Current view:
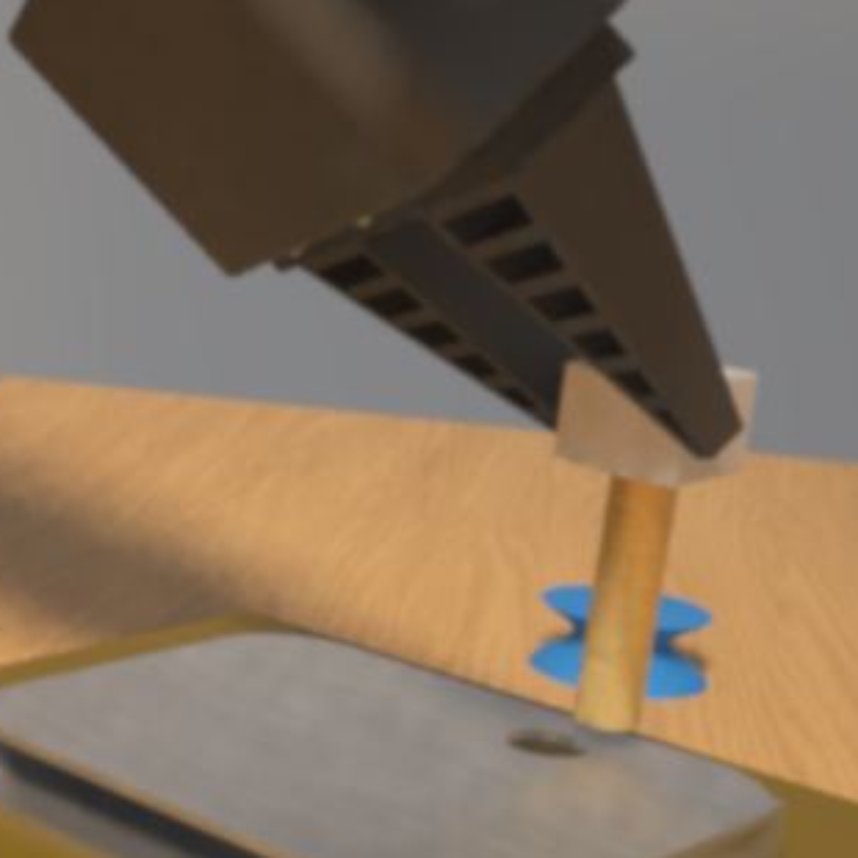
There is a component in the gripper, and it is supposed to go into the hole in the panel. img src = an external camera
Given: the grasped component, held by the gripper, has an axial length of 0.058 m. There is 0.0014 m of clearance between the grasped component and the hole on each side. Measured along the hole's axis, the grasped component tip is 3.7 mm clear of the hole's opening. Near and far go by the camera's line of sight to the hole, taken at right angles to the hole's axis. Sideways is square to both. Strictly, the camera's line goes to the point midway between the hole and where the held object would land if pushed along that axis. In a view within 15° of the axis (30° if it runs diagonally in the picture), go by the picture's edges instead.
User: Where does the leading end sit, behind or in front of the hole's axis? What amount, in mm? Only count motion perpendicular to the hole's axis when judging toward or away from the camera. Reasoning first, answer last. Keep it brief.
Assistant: Leading end at (606, 719), hole at (546, 743)
Gap along the axis ≈ 3.7 mm
Pushed straight in, it lands at (603, 740)
Its miss has a component of 11.3 px away from the viewer
Scale that way ≈ 1.92 px/mm
Offset = 11.3 / 1.92 = 5.9 mm
Final answer: 5.9 mm behind
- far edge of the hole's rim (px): (548, 731)
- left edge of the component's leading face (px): (573, 713)
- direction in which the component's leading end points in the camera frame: [-0.05, 0.96, 0.27]
